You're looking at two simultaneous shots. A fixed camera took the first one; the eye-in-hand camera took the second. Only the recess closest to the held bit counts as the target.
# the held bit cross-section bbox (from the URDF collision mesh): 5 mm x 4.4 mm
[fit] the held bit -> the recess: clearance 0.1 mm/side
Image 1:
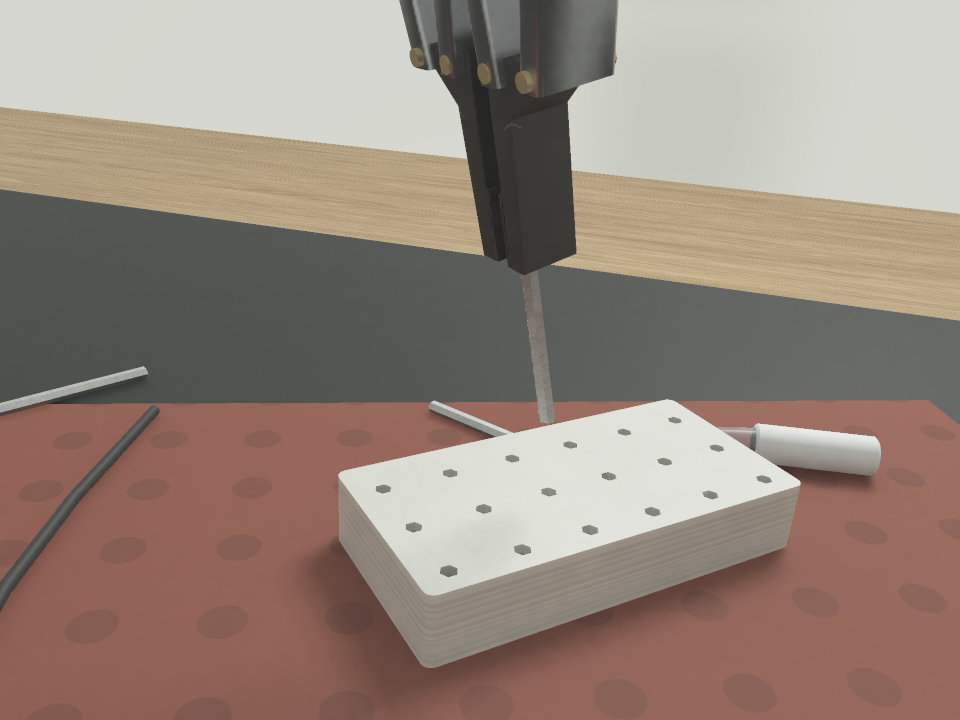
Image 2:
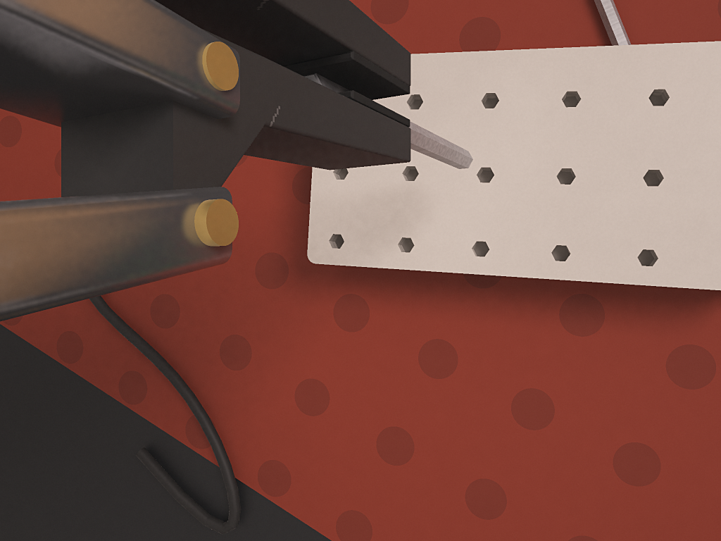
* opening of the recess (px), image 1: [548, 491]
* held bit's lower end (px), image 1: [547, 419]
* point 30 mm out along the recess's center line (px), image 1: [557, 404]
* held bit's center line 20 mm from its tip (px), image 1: [540, 361]
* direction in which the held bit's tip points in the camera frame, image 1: [0.14, 0.85, 0.51]
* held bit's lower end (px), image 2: [464, 160]
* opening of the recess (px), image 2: [485, 174]
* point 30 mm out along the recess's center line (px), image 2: [475, 156]
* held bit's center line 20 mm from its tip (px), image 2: [434, 146]
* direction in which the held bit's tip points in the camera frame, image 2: [0.50, 0.00, 0.87]
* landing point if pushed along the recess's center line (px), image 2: [474, 175]
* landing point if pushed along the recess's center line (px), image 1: [540, 494]
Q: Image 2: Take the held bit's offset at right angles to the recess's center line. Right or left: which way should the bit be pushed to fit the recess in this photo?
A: It should be pushed to the right.
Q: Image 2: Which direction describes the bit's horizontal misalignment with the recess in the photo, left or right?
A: Left
